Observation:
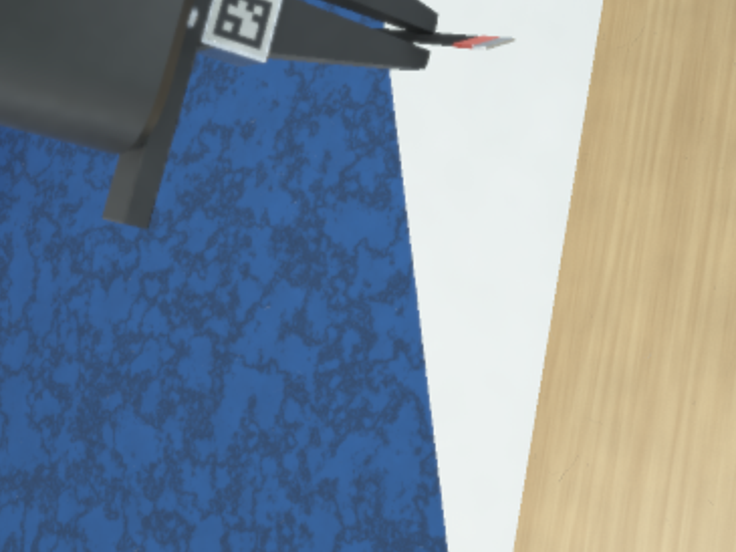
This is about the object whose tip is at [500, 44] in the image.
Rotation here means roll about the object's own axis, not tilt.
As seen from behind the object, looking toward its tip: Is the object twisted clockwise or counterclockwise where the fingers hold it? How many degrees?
27° clockwise
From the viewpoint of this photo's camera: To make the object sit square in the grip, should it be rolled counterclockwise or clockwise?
clockwise
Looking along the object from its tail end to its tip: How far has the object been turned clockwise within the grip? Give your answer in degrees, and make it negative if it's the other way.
+27
